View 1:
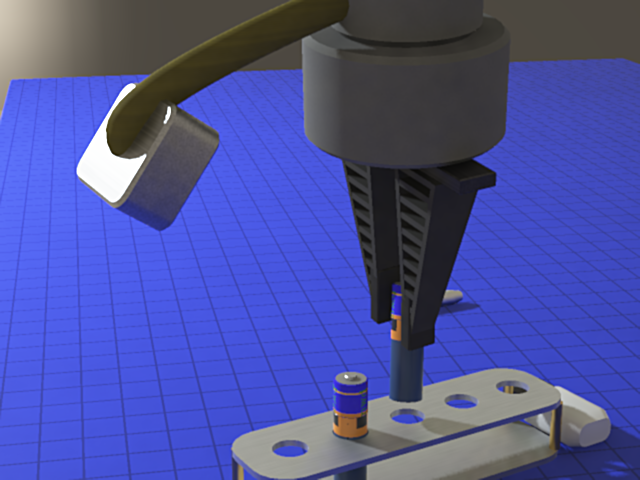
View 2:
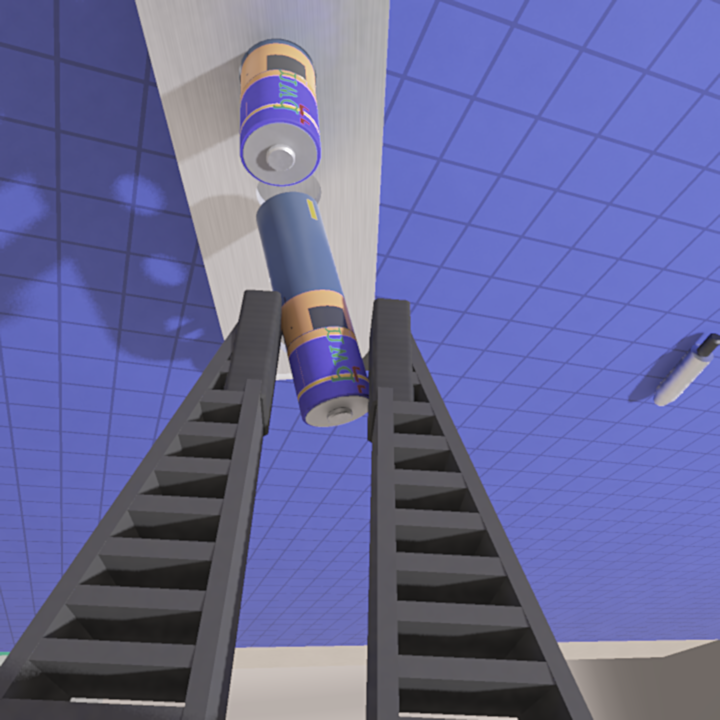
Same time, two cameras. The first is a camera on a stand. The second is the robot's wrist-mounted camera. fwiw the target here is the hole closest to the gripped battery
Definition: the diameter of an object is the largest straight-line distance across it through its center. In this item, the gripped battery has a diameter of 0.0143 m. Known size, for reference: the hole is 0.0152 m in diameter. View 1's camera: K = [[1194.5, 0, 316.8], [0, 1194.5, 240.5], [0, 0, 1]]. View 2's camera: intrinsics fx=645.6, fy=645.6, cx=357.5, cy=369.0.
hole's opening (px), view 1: [407, 416]
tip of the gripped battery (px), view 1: [405, 399]
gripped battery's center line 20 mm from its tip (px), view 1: [407, 353]
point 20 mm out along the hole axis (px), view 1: [408, 373]
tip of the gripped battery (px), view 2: [287, 213]
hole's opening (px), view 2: [289, 193]
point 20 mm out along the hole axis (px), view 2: [291, 254]
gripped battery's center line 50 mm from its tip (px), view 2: [338, 412]
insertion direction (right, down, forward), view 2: [-0.09, -0.82, 0.56]
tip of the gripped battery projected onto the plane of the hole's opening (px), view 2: [286, 187]
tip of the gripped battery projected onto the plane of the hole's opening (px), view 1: [405, 417]

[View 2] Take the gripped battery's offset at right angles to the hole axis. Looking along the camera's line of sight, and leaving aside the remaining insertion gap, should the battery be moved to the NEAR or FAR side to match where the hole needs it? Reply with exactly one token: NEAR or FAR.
FAR

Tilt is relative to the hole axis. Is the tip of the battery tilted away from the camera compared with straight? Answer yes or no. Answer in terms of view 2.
no

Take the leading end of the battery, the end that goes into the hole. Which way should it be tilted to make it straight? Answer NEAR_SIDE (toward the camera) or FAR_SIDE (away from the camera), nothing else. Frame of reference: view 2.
FAR_SIDE

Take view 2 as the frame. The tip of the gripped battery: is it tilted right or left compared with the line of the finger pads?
left

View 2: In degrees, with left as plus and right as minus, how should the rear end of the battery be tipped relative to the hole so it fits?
+9.6°

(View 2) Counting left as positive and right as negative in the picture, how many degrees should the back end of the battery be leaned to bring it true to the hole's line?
9.6°

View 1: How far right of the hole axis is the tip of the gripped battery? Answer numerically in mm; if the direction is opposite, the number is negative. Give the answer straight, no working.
-1
